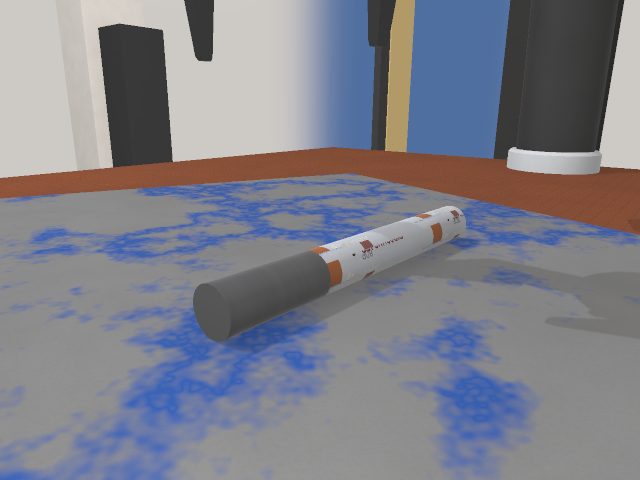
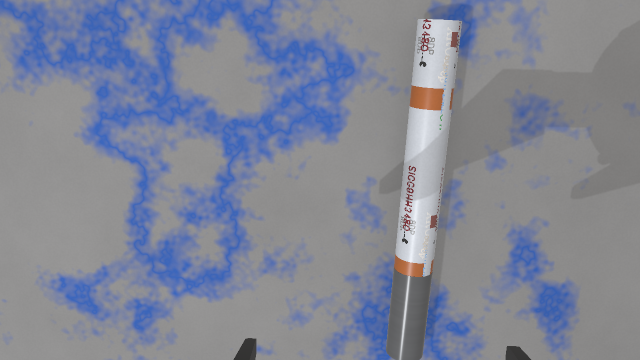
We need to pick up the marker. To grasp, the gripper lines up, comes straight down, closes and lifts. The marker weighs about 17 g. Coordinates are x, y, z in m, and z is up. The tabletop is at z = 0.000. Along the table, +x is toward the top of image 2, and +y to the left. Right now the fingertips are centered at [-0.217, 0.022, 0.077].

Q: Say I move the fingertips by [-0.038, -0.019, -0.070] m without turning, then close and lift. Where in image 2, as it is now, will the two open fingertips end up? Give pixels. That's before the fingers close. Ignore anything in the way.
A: [323, 331] and [490, 335]

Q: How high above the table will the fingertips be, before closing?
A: 0.007 m

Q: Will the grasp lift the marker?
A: Yes
